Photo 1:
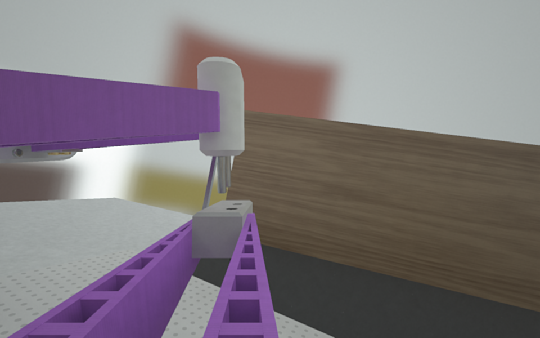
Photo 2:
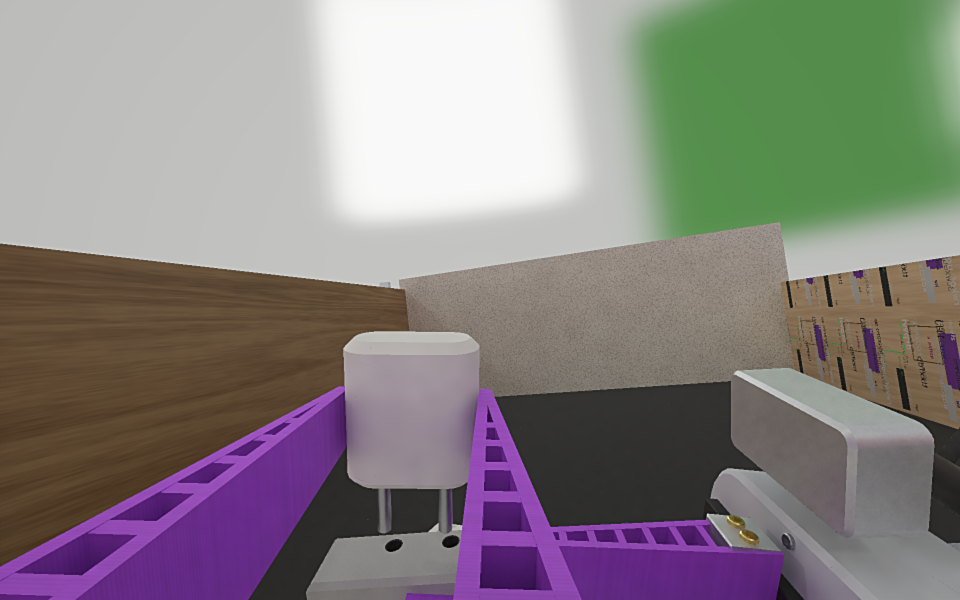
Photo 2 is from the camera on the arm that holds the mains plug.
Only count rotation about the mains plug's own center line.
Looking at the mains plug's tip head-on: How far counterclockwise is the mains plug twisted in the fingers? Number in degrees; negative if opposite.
-2
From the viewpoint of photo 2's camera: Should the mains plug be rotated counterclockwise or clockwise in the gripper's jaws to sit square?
Clockwise
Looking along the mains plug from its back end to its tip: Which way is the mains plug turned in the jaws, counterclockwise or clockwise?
Counterclockwise
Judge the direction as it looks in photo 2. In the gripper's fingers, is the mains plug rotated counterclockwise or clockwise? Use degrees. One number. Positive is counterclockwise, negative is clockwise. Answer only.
2
